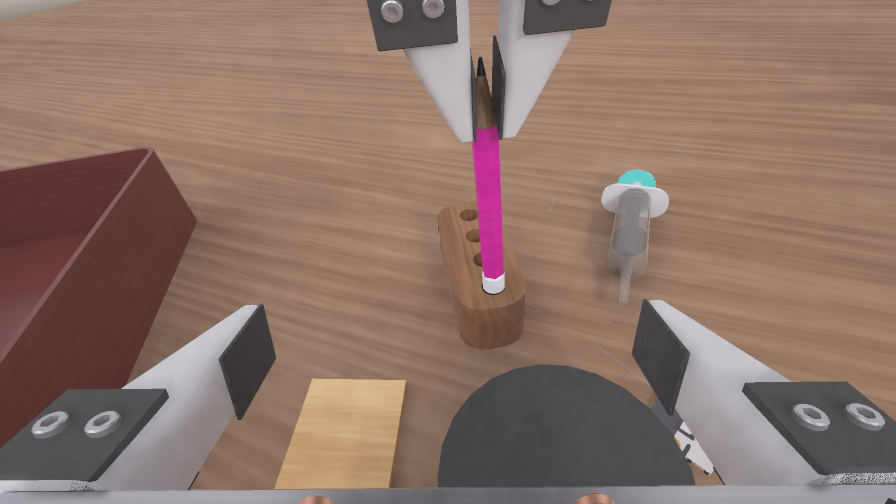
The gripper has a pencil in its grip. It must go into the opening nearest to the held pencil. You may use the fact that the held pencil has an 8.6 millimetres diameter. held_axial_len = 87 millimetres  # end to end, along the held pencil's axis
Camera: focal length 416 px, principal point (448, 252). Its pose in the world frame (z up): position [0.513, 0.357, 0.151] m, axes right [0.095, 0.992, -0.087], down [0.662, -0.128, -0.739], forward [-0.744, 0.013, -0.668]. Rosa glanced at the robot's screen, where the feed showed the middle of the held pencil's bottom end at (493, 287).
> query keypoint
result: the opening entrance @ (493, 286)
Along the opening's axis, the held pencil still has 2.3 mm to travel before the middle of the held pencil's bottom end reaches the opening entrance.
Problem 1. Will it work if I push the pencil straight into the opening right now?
No. Move the pencil 2.7 mm away from the camera. Then slide it straight in.
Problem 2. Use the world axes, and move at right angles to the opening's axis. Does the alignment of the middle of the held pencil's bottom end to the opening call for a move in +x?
No
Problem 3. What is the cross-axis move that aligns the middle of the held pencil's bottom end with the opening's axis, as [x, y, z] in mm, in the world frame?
[-2.8, 0.2, 0.0]
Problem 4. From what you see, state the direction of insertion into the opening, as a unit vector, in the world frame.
[0.00, 0.00, -1.00]
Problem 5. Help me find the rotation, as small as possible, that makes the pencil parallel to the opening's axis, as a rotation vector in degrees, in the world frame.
[-1, 1, 0]
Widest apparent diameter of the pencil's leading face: 17 px
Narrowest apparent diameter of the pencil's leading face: 12 px
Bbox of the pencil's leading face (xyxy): [485, 281, 502, 293]
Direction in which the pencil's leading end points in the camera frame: [0.11, 0.75, 0.66]
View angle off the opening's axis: 43.0°
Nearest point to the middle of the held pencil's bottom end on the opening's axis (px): (493, 282)
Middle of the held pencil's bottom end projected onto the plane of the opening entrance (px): (494, 291)
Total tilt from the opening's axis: 1.7°
